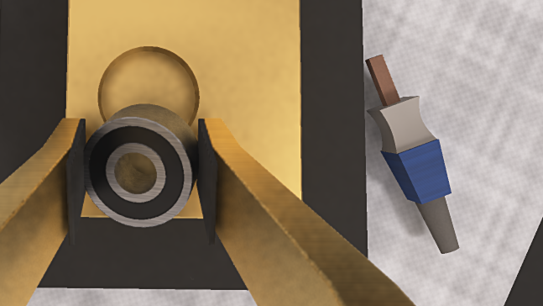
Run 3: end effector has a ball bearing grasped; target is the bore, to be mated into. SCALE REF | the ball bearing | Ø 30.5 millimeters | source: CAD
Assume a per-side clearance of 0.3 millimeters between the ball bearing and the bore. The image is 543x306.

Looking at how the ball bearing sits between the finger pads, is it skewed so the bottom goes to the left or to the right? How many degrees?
Right, 14°
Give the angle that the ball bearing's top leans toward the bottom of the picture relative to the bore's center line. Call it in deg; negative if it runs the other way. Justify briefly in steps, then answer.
Bottom at (147, 155)
10 mm back along its center line: (139, 168)
If it were straight, that would be at (148, 158)
The difference has a component of 10.1 px toward the bottom of the picture
At about 3.79 px/mm, that's 10.1 / 3.79 = 2.7 mm
Its top leans asin(2.7 / 10) = 16° that way, so its bottom points toward the top of the picture
Final answer: +16
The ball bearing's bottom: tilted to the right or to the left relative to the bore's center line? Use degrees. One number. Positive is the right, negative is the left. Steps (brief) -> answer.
Bottom at (147, 155)
10 mm back along its center line: (139, 168)
If it were straight, that would be at (148, 158)
The difference has a component of 9.1 px to the left
At about 3.74 px/mm, that's 9.1 / 3.74 = 2.4 mm
Its top leans asin(2.4 / 10) = 14° that way, so its bottom points to the right
Final answer: +14
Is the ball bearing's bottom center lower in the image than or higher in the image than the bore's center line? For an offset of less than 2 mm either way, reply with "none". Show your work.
Bottom at (147, 155), bore at (148, 96)
Gap along the axis ≈ 9.4 mm
Pushed straight in, it lands at (147, 153)
Its miss has a component of 56.2 px toward the bottom of the picture
Scale that way ≈ 3.32 px/mm
Offset = 56.2 / 3.32 = 16.9 mm
Final answer: Lower
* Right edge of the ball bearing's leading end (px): (200, 160)
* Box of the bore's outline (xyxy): [98, 46, 199, 147]
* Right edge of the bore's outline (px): (199, 96)
